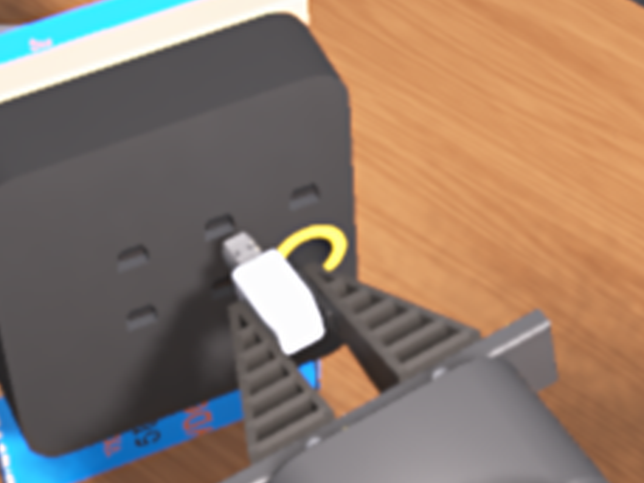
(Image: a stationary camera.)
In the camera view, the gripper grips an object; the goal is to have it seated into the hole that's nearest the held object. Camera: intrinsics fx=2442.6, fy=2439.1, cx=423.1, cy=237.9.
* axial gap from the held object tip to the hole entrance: 6.1 mm
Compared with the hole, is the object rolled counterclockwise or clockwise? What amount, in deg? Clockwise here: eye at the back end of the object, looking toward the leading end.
Can't tell exactly from this view: somewhere between 20° clockwise and 14° counterclockwise. I'd look again from closer, or from another side.
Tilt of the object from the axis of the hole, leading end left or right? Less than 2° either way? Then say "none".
left
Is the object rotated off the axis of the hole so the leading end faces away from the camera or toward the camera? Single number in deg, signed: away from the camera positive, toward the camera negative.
2
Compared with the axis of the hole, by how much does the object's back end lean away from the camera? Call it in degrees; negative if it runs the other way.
-2
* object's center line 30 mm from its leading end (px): (291, 318)
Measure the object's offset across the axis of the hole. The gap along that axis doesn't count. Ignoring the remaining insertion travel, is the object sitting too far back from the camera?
Yes.
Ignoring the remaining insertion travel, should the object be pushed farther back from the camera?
No.
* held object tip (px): (236, 246)
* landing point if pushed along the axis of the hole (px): (227, 230)
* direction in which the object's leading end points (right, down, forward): [-0.50, -0.60, 0.62]
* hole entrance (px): (219, 226)
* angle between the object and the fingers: 0°
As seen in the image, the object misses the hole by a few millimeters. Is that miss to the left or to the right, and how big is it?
To the right, 1.3 mm
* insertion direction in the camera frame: [-0.43, -0.68, 0.60]
